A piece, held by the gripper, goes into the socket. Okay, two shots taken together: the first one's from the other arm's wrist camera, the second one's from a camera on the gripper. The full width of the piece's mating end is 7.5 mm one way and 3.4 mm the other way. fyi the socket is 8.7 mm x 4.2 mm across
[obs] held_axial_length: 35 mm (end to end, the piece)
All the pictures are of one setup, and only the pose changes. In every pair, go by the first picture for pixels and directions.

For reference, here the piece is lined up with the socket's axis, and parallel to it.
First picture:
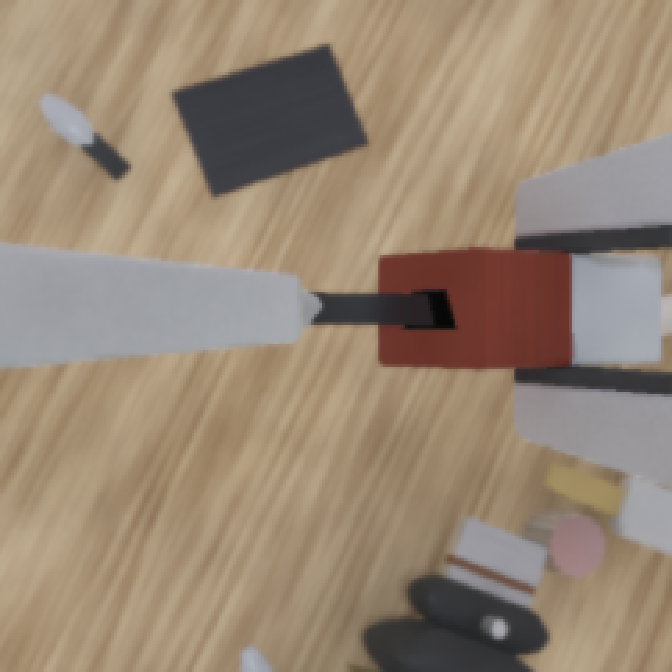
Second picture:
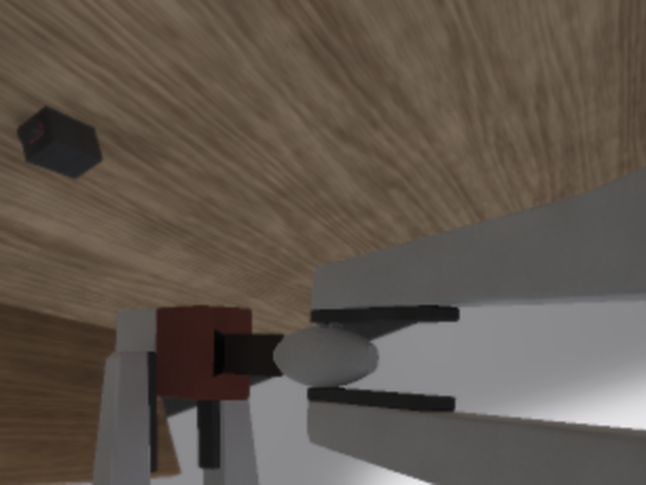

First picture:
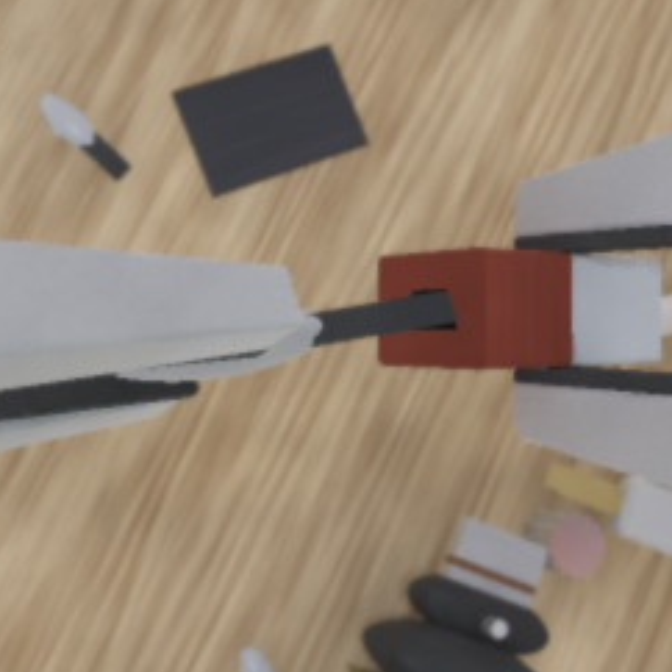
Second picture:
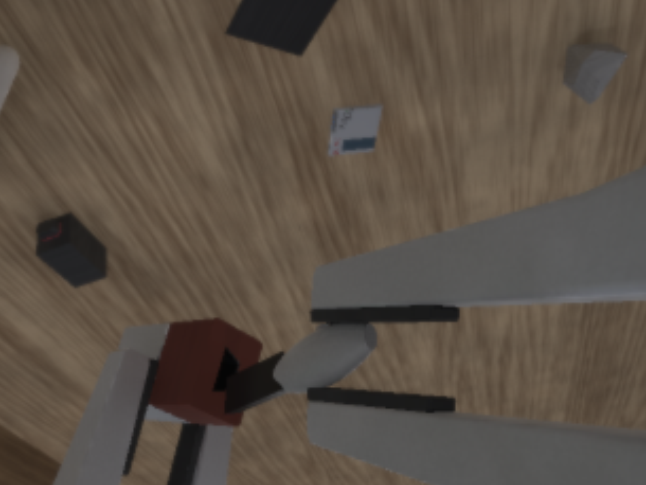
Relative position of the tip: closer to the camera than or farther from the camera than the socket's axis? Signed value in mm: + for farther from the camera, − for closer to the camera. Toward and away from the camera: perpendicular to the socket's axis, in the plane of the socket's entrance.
-5
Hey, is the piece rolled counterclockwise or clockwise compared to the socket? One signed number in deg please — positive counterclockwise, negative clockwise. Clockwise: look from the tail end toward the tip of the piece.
3
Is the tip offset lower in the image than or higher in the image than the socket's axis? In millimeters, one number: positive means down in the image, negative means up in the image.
0
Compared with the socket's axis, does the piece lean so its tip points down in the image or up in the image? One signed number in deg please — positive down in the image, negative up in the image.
-9
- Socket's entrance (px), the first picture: [428, 309]
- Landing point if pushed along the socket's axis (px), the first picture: [460, 307]

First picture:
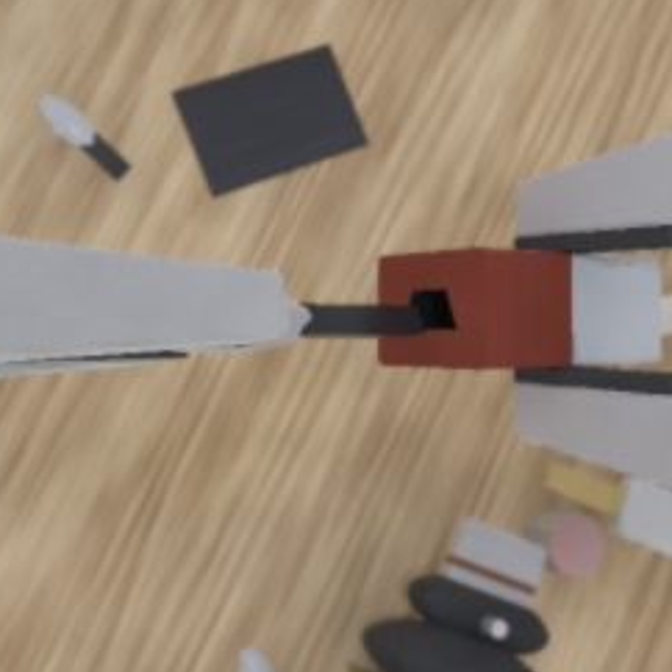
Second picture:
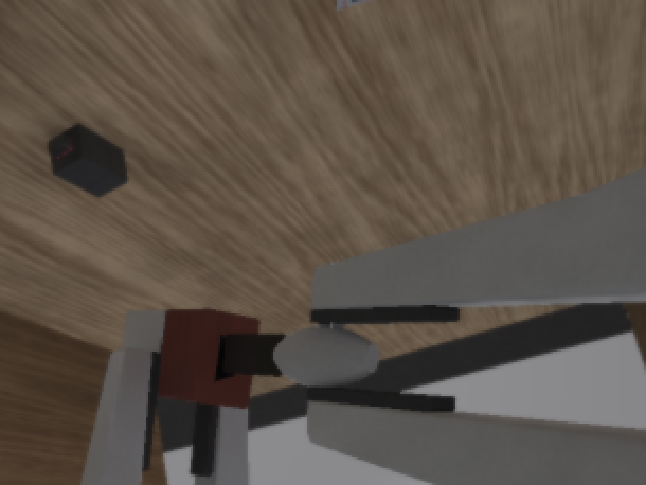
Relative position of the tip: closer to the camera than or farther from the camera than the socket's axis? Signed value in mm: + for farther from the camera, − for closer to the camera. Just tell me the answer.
1
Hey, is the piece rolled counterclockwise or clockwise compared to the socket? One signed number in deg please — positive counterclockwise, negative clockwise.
3
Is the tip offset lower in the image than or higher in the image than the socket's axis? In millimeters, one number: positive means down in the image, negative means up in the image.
1
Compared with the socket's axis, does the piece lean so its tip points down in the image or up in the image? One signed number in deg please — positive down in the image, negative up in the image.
0
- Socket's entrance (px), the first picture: [428, 309]
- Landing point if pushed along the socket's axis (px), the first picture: [422, 321]

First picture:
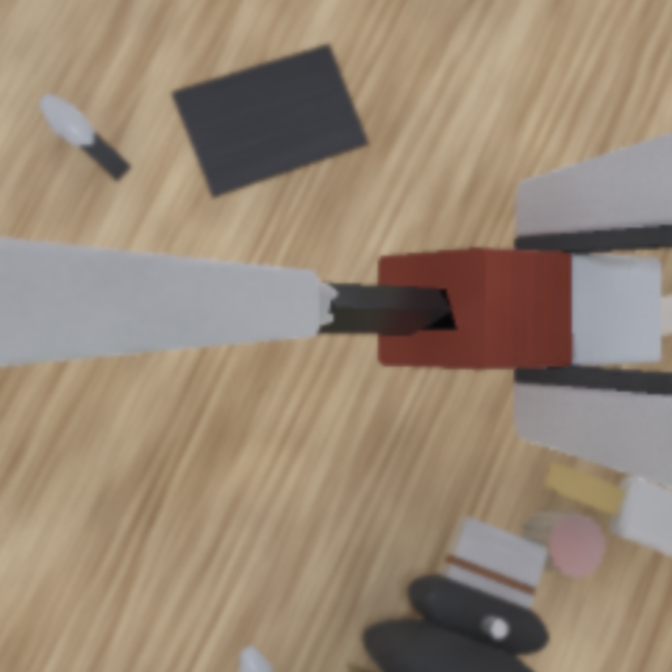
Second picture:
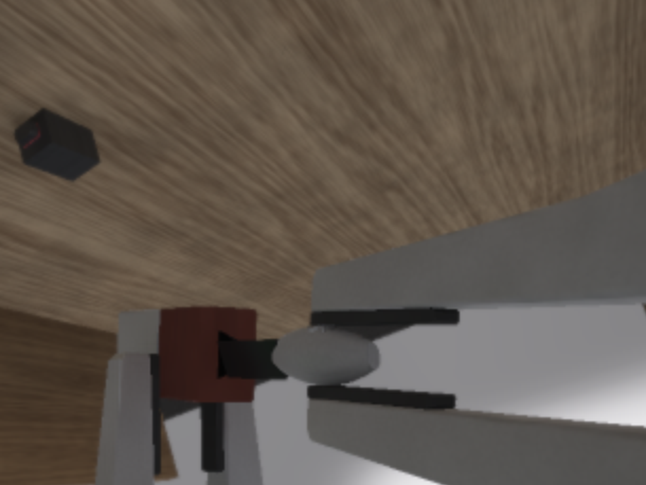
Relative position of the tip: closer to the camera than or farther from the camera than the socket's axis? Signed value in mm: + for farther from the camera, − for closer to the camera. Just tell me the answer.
0
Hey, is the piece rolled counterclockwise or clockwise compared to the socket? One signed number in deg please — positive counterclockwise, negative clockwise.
22
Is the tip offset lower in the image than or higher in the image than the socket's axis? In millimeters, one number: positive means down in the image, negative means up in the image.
0
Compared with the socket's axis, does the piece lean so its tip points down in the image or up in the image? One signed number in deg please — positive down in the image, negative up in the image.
1
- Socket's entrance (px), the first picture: [428, 309]
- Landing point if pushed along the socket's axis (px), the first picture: [430, 309]

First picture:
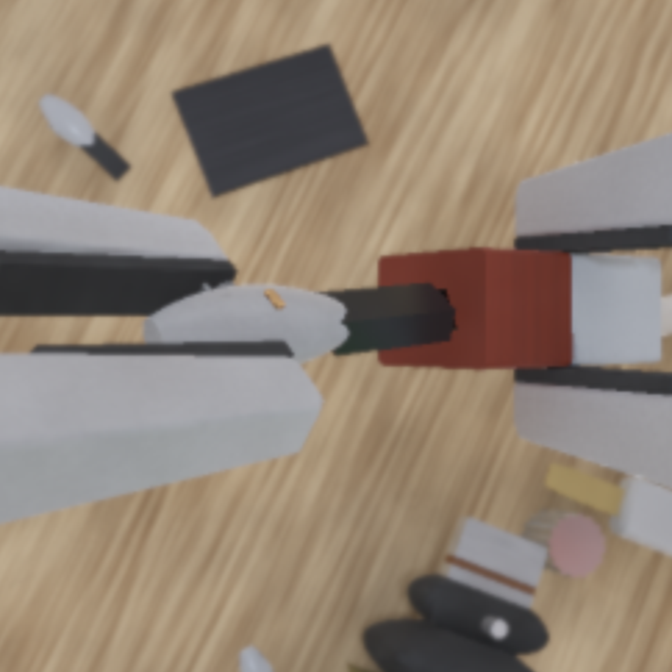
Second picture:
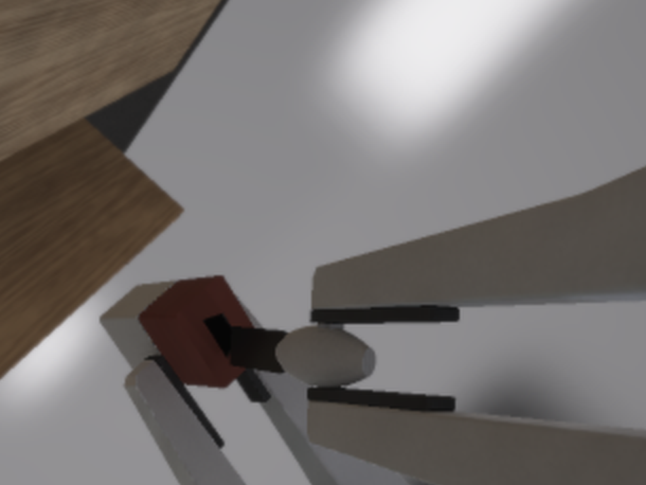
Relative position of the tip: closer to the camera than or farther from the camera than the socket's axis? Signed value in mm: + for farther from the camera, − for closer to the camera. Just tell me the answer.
-3
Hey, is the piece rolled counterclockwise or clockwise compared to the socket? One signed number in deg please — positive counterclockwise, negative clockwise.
-40
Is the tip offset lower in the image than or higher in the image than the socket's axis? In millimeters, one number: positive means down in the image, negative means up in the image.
0
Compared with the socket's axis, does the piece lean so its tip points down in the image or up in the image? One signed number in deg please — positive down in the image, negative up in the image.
-5
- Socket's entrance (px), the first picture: [428, 309]
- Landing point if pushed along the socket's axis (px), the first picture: [449, 307]

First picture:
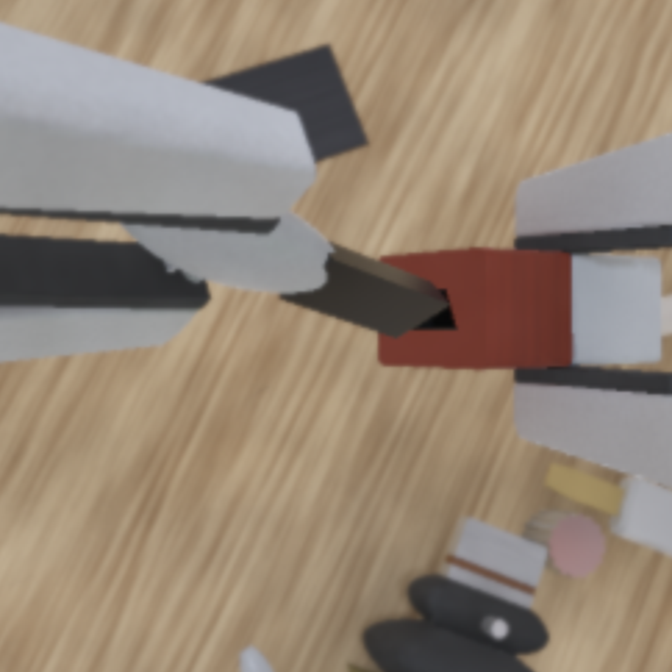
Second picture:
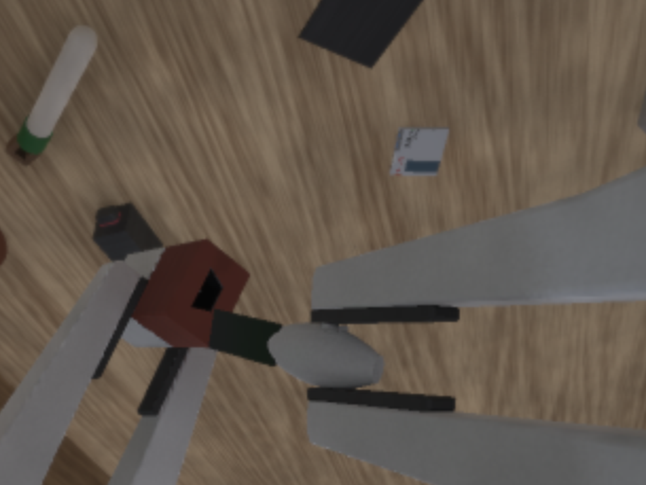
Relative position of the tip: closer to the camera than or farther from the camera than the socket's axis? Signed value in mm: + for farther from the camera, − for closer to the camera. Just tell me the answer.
-8
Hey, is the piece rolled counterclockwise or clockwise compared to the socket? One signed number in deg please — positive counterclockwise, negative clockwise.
29
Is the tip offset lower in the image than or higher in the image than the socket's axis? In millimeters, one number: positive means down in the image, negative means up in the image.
0
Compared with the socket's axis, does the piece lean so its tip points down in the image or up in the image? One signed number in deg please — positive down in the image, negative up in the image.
14
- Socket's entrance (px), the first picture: [428, 309]
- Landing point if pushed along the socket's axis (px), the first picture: [481, 308]
